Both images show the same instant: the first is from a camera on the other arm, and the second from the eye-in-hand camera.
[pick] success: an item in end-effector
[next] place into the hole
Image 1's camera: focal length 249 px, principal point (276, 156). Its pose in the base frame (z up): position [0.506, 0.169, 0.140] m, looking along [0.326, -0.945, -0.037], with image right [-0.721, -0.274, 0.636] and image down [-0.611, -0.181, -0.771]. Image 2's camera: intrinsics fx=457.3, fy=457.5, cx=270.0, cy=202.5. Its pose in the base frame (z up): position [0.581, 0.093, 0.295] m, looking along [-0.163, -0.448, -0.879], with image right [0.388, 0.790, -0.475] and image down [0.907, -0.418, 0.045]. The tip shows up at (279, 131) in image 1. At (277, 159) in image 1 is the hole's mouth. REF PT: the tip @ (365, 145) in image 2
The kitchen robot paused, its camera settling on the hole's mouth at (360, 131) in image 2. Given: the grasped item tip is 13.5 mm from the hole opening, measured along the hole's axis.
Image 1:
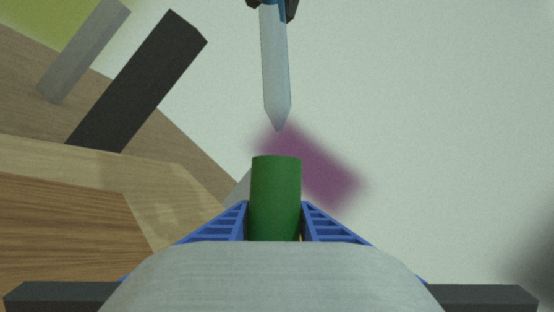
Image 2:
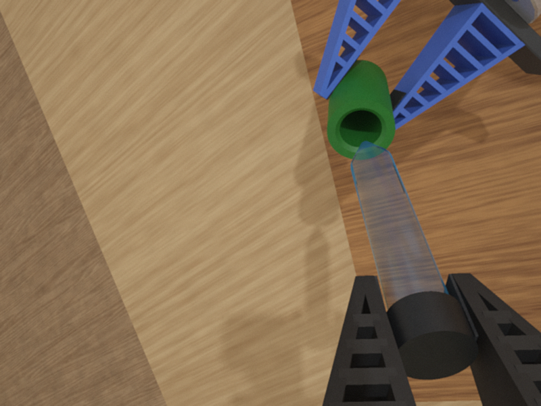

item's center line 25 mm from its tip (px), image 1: (276, 81)
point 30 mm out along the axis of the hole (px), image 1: (279, 100)
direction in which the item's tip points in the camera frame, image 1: [0.06, 0.99, -0.10]
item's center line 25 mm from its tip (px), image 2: (380, 189)
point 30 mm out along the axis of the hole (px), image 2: (363, 177)
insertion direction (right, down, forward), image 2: [0.13, -0.60, 0.79]
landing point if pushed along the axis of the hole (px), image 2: (364, 126)
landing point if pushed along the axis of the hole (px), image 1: (277, 159)
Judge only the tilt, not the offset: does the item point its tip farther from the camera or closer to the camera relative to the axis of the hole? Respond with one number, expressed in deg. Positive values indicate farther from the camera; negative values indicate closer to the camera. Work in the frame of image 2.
-1
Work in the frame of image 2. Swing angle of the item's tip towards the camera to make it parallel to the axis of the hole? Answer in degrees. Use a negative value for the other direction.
-1
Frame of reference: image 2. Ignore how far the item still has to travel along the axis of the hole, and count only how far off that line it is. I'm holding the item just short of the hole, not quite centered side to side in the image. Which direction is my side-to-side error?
Rightward.
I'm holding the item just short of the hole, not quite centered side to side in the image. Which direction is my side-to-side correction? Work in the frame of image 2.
Leftward.
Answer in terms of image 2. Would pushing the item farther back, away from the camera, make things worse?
No
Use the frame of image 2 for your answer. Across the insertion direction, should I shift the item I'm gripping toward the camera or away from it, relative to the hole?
I should shift it away from the camera.
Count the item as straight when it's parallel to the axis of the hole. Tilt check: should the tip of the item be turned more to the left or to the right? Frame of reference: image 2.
right
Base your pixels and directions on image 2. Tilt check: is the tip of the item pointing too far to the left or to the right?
left
